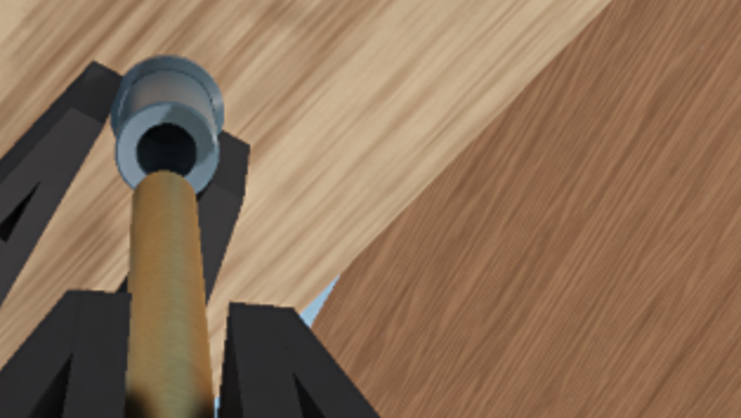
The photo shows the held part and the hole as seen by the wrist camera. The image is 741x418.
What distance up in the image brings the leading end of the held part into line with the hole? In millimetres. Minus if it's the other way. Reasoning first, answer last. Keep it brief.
Tip at (163,201), hole at (166,153)
Gap along the axis ≈ 11.2 mm
Pushed straight in, it lands at (164,173)
Its miss has a component of 20.6 px down in the image
Scale that way ≈ 8.68 px/mm
Offset = 20.6 / 8.68 = 2.4 mm
Answer: 2.4

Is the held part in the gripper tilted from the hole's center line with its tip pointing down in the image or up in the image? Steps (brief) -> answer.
Tip at (163,201)
30 mm back along its center line: (166,333)
If it were straight, that would be at (162,307)
The difference has a component of 26.2 px down in the image
At about 11.76 px/mm, that's 26.2 / 11.76 = 2.2 mm
Its tail end leans asin(2.2 / 30) = 4° that way, so its tip points up in the image
Answer: up
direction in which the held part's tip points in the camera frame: [0.06, -0.30, 0.95]
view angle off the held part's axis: 21°
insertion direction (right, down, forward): [0.07, -0.22, 0.97]
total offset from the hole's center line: 2.4 mm
